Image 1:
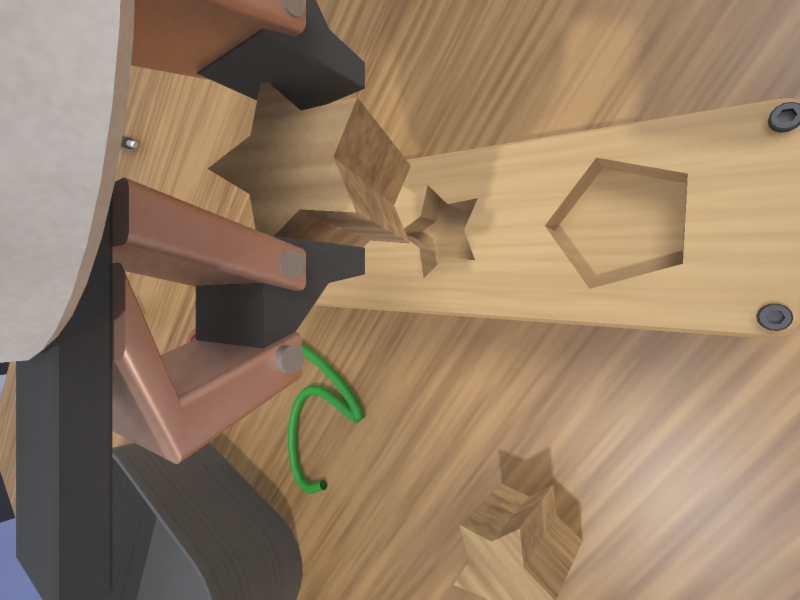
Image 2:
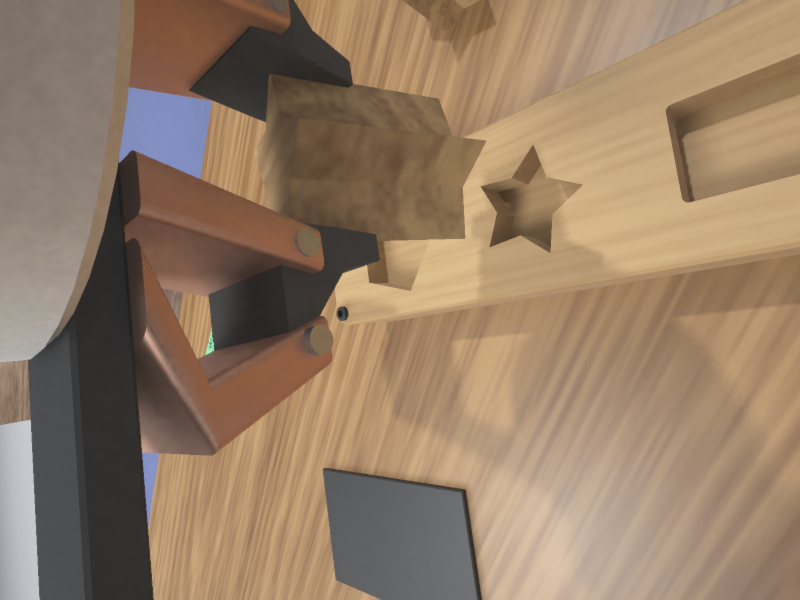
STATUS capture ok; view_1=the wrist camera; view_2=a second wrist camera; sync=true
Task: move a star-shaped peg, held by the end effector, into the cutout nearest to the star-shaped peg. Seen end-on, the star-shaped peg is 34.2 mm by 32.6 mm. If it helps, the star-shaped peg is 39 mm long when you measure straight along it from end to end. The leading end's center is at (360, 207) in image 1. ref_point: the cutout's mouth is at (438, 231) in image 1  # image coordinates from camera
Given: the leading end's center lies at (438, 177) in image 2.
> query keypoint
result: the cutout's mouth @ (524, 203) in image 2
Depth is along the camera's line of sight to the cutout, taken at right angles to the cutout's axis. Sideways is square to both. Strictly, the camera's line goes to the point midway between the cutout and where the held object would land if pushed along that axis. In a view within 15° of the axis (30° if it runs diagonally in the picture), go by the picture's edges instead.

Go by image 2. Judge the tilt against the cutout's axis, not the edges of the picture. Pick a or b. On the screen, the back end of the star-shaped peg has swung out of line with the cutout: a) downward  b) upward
a
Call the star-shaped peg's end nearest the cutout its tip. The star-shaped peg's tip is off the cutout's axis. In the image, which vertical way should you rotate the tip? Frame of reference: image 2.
Down
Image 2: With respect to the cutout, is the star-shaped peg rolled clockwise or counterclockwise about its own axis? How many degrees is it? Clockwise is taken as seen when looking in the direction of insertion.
Counterclockwise, 3°
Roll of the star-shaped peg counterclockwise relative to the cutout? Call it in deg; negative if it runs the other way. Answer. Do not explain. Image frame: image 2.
3
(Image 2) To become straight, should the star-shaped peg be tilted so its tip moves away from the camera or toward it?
It should be tilted so its tip moves away from the camera.
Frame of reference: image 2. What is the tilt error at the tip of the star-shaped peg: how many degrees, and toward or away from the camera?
15° toward the camera
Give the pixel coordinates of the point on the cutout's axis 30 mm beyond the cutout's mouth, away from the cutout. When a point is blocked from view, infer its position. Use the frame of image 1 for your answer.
(392, 217)
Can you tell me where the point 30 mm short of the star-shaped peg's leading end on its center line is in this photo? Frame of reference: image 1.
(309, 175)
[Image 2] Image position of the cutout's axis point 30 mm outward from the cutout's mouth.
(473, 187)
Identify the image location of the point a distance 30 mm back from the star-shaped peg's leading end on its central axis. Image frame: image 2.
(320, 170)
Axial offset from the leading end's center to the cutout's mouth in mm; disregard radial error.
45.6 mm
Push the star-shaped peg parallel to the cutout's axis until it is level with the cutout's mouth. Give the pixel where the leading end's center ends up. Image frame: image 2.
(524, 204)
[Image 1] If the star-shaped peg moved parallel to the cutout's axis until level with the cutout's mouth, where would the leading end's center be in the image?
(439, 230)
